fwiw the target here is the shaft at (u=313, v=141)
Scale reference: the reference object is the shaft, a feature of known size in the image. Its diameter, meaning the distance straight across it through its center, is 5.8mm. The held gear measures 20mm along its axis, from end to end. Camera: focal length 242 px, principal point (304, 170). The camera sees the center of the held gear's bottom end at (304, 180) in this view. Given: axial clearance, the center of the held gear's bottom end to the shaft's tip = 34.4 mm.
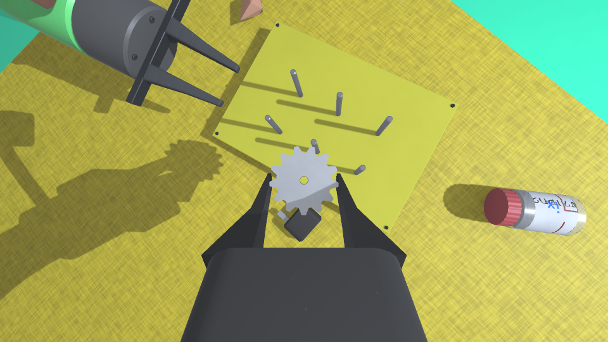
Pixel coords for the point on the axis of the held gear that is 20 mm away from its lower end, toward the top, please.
(304, 180)

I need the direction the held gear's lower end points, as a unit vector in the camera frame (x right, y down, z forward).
[0.00, 0.03, 1.00]

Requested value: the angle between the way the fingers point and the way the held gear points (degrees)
37°

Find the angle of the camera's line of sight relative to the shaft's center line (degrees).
12°

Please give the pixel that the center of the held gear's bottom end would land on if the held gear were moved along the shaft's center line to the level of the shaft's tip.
(308, 181)

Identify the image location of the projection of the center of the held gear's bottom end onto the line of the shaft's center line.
(310, 133)

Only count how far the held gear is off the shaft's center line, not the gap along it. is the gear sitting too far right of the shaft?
no

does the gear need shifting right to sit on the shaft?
yes

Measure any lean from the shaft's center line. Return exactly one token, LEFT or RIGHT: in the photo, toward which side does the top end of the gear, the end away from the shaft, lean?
RIGHT

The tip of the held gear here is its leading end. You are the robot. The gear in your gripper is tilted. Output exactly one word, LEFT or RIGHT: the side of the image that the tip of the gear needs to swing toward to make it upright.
RIGHT

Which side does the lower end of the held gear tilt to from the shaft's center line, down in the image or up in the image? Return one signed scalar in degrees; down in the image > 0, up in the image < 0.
-3

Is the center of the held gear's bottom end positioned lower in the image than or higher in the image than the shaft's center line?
lower
